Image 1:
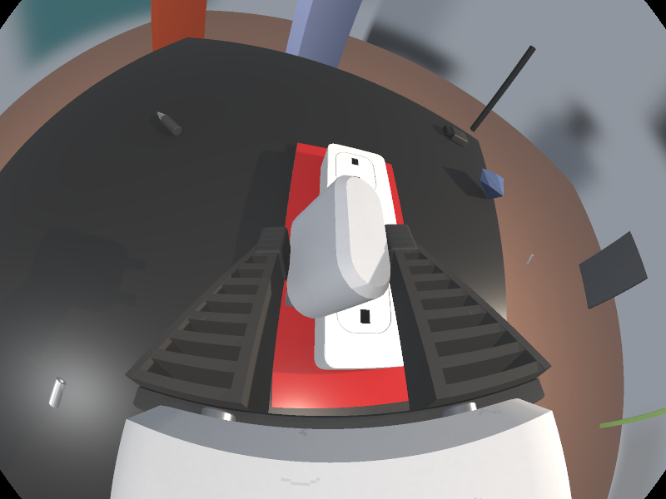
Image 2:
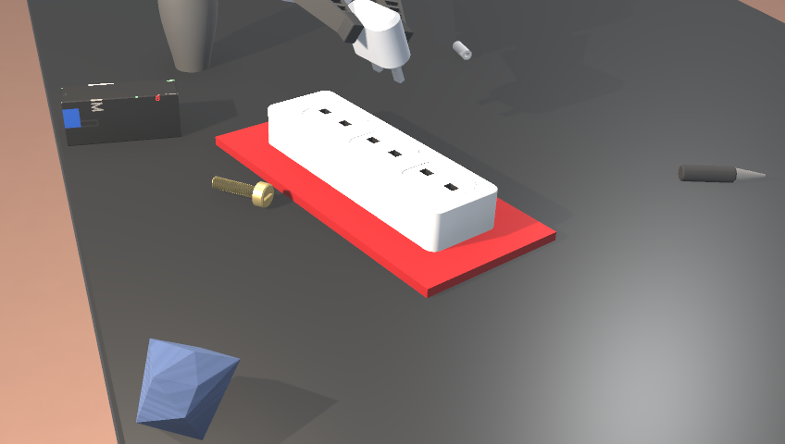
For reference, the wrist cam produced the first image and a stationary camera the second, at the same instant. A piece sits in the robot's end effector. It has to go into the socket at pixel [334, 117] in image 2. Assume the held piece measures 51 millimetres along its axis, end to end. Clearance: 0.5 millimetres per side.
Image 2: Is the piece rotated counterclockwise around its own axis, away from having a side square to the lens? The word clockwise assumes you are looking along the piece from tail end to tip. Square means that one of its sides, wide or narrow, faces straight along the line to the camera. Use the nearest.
yes
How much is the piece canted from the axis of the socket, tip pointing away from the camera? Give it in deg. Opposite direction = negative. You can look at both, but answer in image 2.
13.7
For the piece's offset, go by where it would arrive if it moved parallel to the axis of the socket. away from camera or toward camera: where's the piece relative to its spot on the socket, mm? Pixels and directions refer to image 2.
away from camera, 27.3 mm
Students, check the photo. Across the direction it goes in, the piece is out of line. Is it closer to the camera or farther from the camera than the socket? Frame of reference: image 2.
Farther
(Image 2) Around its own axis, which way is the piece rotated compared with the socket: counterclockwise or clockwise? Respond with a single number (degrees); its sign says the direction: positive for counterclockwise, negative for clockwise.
0.9
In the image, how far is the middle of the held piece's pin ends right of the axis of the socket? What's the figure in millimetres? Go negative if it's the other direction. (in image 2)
35.0
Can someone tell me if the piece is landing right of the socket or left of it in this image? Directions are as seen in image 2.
It's landing right of it.
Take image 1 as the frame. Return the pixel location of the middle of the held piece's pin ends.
(290, 276)
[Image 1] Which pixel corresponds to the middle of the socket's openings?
(364, 297)
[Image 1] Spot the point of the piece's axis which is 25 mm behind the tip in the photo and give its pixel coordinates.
(321, 256)
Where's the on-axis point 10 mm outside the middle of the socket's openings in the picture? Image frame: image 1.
(371, 292)
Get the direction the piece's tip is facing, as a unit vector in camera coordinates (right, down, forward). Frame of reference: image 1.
[-0.60, 0.39, 0.70]
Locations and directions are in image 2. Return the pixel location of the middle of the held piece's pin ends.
(389, 75)
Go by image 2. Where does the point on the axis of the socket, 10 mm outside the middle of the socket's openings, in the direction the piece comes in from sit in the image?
(335, 103)
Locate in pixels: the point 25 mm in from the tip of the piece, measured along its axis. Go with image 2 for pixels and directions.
(380, 45)
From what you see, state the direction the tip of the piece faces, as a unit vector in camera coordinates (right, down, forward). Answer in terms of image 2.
[0.23, 0.69, 0.69]
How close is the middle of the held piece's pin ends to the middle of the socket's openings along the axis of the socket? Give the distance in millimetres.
19.2 mm
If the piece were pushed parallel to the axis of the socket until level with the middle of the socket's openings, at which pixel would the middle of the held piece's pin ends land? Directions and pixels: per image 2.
(387, 101)
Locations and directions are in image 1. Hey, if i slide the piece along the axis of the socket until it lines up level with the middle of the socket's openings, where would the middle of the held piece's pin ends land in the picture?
(286, 290)
